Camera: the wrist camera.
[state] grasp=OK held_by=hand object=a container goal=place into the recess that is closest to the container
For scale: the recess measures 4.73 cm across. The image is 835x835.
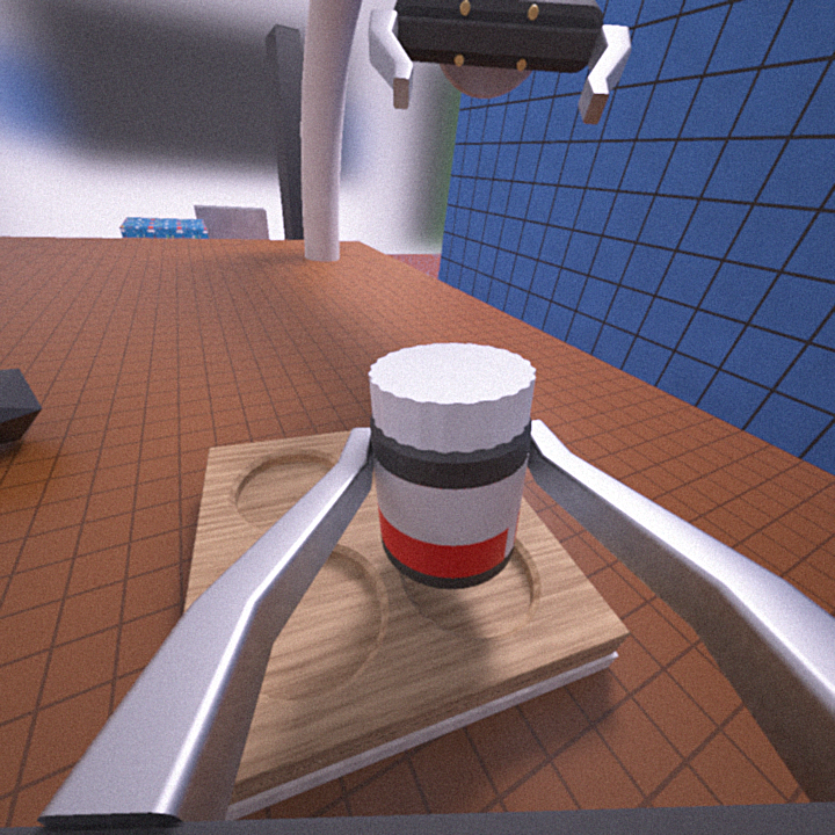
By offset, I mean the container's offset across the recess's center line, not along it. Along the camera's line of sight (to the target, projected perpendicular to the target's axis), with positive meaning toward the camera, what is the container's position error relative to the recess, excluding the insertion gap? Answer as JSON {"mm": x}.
{"mm": 4.3}
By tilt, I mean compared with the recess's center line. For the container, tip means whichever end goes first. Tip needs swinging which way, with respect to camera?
Away from the camera.
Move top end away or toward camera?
toward
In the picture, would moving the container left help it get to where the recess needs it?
No
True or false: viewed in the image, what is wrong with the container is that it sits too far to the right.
False
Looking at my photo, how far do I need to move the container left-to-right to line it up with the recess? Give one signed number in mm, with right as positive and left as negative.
+10.0 mm
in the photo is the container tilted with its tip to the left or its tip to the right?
right
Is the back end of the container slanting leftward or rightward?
It slants leftward.
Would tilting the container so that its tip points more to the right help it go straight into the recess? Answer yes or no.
no
